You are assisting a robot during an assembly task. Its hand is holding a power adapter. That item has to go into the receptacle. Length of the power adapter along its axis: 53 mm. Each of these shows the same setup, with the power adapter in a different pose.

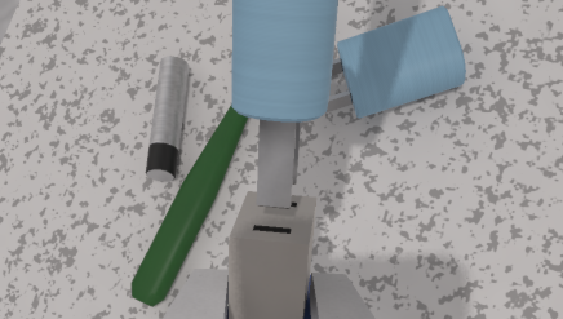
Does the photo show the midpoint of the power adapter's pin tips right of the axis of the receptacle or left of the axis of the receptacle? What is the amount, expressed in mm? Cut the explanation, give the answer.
0 mm
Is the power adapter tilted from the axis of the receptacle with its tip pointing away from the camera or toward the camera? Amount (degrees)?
Toward, 0.3 deg
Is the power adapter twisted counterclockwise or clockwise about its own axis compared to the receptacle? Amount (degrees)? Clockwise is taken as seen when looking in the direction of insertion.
0.0 deg
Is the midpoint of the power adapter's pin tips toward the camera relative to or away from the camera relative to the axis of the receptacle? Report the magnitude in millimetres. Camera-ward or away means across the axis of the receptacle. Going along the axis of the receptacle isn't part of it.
0 mm
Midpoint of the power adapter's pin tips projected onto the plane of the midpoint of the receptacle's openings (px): [276, 215]
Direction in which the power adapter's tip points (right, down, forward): [-0.05, 0.84, 0.53]

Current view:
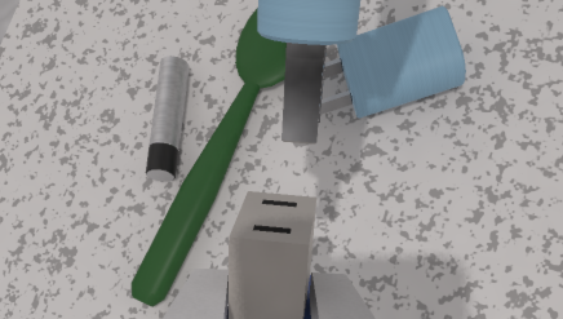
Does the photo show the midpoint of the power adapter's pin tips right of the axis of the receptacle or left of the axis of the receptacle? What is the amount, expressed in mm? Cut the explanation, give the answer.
Right, 4 mm
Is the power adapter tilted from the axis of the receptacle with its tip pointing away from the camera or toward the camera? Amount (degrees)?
0.0 deg
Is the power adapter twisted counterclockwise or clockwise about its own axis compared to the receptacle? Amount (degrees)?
Counterclockwise, 0.7 deg
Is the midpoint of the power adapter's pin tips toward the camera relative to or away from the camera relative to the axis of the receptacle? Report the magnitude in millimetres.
Away, 2 mm
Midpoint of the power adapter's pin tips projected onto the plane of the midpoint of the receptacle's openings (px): [296, 211]
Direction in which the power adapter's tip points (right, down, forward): [-0.05, 0.84, 0.54]

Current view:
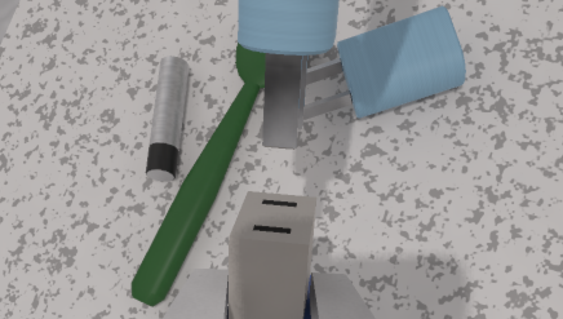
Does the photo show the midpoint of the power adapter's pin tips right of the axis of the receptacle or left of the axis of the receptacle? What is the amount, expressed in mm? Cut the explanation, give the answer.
Right, 1 mm
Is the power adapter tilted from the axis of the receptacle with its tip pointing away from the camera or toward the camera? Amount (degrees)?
0.0 deg
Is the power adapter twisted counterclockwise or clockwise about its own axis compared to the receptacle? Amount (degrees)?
Clockwise, 0.6 deg
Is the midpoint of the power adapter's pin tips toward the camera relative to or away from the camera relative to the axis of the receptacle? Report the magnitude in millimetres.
Away, 6 mm
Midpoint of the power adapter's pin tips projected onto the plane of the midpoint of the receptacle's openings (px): [279, 203]
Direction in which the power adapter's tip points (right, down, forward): [-0.05, 0.84, 0.54]

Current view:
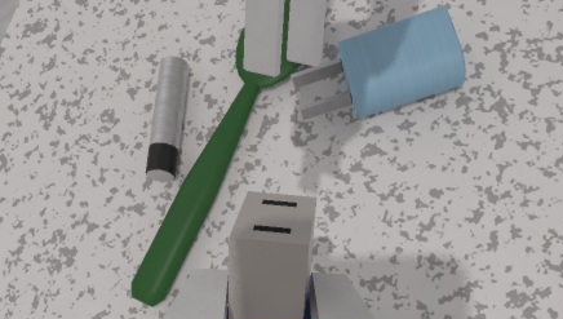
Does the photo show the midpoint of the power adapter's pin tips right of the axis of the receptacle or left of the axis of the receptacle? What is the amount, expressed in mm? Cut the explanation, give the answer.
0 mm
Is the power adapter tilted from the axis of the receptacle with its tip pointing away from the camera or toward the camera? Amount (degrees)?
Toward, 0.6 deg
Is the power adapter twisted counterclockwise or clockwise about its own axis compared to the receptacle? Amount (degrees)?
Clockwise, 28.2 deg
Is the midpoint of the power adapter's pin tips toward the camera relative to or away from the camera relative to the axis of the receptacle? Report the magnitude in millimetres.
Toward, 3 mm
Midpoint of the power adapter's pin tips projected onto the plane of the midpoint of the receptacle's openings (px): [275, 221]
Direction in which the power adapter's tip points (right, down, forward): [-0.06, 0.85, 0.53]

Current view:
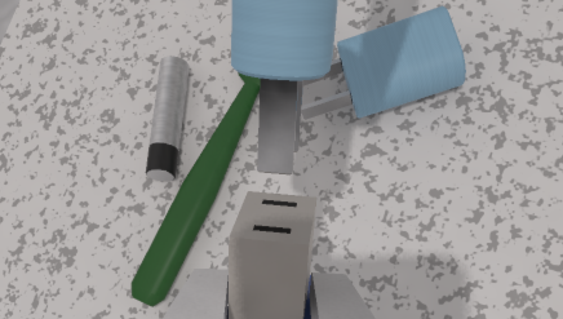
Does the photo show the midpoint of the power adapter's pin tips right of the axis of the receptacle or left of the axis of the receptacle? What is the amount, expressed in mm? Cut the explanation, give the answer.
0 mm
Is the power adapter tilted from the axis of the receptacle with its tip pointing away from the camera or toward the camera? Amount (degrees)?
0.0 deg
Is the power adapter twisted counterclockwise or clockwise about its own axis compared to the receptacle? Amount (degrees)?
0.0 deg
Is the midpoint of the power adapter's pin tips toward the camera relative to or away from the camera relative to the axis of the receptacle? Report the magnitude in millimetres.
0 mm
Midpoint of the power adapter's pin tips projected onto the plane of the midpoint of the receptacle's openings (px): [276, 215]
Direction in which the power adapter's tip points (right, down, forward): [-0.05, 0.84, 0.54]

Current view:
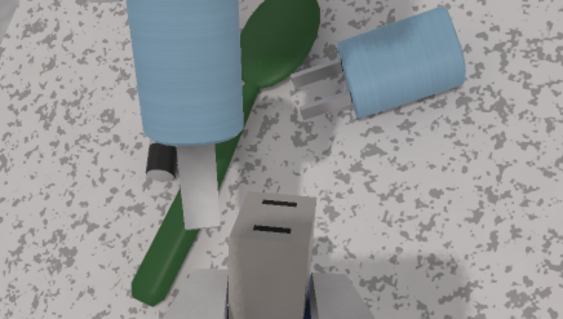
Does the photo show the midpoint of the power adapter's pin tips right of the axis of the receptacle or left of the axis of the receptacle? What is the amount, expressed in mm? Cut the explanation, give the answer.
Left, 15 mm
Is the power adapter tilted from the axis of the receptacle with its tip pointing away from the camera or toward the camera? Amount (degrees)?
Away, 2.7 deg
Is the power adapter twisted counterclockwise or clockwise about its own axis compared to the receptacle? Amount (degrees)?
Counterclockwise, 16.5 deg
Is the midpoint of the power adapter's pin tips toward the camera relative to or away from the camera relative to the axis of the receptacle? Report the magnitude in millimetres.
Toward, 5 mm
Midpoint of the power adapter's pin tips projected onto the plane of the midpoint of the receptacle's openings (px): [200, 224]
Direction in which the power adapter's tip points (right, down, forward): [0.01, 0.81, 0.58]

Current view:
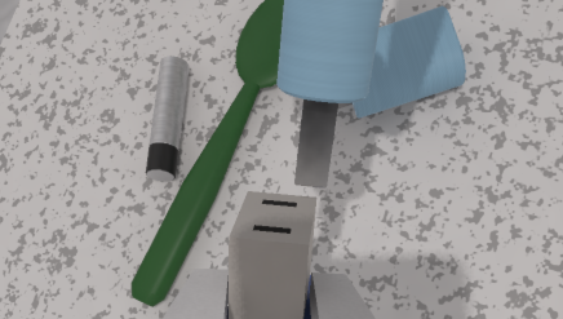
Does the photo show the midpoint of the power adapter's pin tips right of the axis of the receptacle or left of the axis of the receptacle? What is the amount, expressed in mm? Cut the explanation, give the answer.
Right, 6 mm
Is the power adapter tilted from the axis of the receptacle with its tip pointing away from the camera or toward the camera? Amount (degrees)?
Toward, 0.2 deg
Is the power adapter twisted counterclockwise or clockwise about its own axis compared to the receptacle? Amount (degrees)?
Counterclockwise, 3.2 deg
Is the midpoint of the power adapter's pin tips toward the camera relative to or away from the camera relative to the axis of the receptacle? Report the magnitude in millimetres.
Away, 7 mm
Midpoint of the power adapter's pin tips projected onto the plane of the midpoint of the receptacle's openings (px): [308, 204]
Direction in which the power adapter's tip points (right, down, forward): [-0.09, 0.84, 0.53]
